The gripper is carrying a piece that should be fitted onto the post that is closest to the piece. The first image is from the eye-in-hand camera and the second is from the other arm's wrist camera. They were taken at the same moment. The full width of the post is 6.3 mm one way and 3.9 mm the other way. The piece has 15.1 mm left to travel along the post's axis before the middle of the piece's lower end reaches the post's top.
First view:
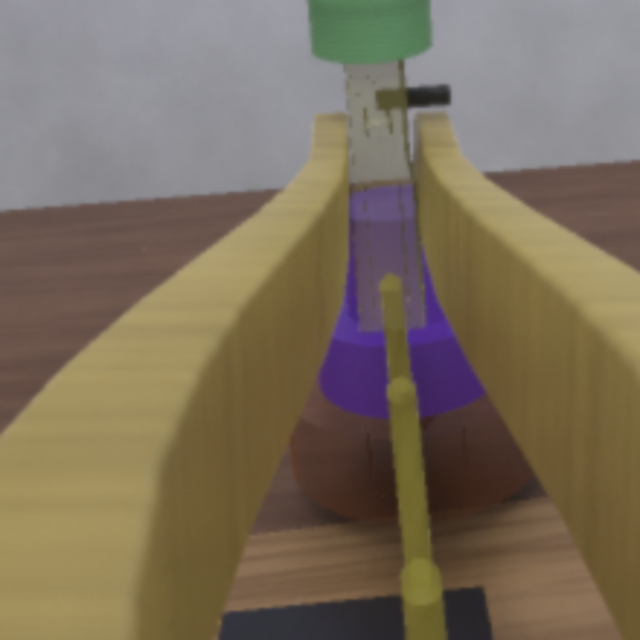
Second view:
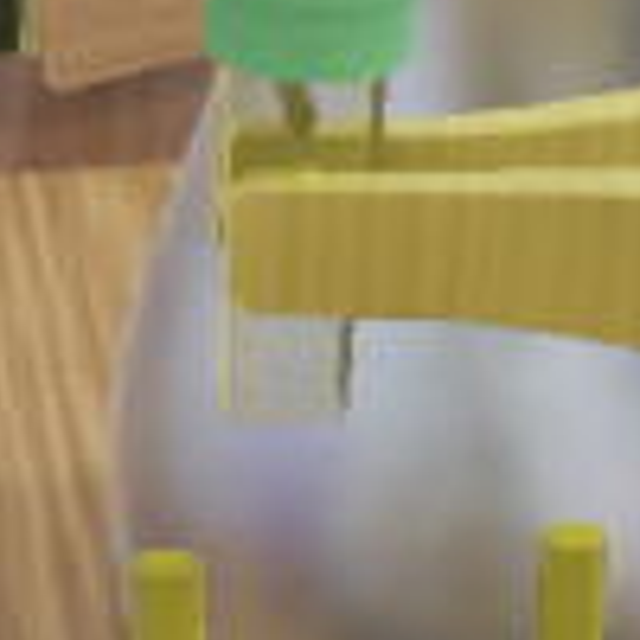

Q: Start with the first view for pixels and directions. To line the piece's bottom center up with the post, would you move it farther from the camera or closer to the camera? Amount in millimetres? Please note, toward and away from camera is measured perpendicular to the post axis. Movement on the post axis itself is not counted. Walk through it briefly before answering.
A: The first view: bottom at [391, 310], post at [400, 384]
The second view: bottom at [282, 406], post at [165, 556]
Let g be the gap along the axis, d the offset away from the first view's camera, and s the offset to the right in the first view
s ≈ -0.3 mm
In the first view it looks 8.5 mm out along the axis: 0.89 g + 0.45 d = 8.5
In the second view it looks 10.9 mm across the axis (right is positive): -1.0 d - 0.05 s = 10.9
Solving: g = 15.1 mm, d = -10.9 mm
So: farther, 10.9 mm
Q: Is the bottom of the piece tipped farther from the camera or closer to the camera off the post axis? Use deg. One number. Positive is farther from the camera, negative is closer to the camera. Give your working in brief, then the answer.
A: If it were straight, the piece would be seen about 67° from end-on
It's seen about 62° from end-on
Its top leans 67 - 62 = 5° closer to the camera, so its bottom points farther from the camera
So: 5
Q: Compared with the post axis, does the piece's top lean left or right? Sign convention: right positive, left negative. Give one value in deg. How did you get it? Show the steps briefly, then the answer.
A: Bottom at [391, 310]
30 mm back along its center line: [373, 72]
If it were straight, that would be at [366, 69]
The difference has a component of 6.7 px right
At about 8.49 px/mm, that's 6.7 / 8.49 = 0.8 mm
Its top leans asin(0.8 / 30) = 2° that way, so its bottom points left
So: 2
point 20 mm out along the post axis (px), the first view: [386, 241]
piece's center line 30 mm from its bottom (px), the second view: [304, 85]
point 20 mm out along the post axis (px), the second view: [156, 363]
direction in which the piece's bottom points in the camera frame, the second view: [-0.09, 0.80, 0.59]
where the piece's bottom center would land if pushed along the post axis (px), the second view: [285, 549]
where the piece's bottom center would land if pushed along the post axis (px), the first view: [403, 427]
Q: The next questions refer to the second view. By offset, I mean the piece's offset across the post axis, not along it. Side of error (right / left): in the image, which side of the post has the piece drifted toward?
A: Right
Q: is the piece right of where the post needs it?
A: yes
